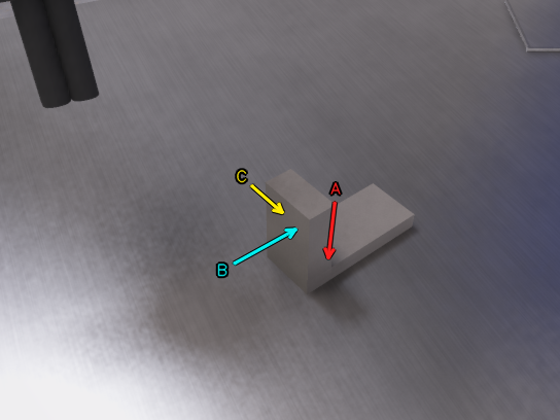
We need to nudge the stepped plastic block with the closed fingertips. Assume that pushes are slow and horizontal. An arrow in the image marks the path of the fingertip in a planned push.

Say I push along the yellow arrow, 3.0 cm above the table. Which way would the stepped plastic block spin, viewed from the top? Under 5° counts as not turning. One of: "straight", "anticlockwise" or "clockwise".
anticlockwise
